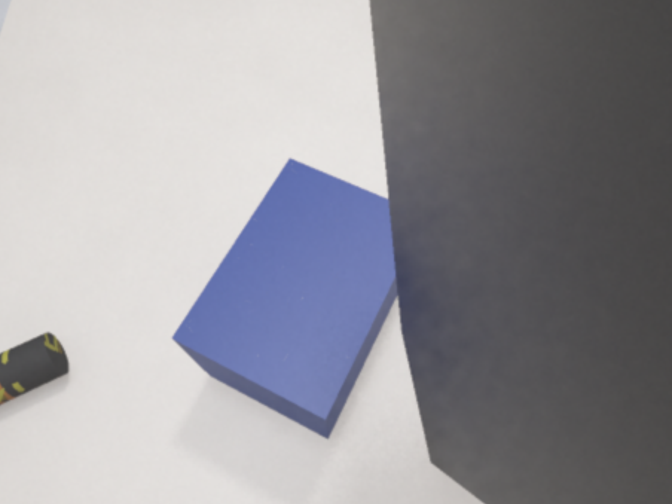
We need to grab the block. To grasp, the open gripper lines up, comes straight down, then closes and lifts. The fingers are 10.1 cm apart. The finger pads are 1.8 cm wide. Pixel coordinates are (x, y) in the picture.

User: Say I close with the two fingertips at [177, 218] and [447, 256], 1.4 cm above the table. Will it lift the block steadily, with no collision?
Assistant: Yes
